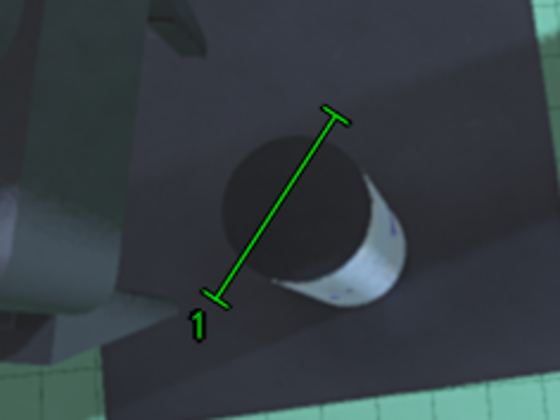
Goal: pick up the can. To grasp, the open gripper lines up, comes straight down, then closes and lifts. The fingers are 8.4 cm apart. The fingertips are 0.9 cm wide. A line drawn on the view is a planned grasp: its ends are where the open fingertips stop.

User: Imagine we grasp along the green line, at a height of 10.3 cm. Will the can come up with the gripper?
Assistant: Yes
